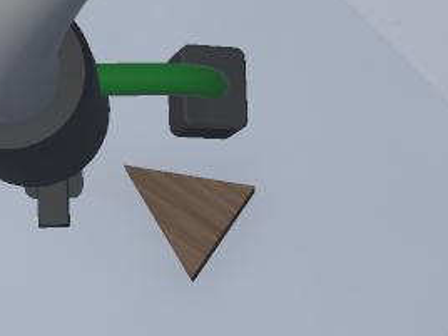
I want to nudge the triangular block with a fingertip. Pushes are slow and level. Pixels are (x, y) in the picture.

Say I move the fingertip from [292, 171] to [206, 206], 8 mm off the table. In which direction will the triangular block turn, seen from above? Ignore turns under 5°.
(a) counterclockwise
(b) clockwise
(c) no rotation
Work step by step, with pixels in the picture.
In the picture, it goes mostly left.
The center of mass is at [190, 212].
The push's line passes through the center of mass.
Pushing left, through the center of mass, slides it with almost no turn.
Answer: c
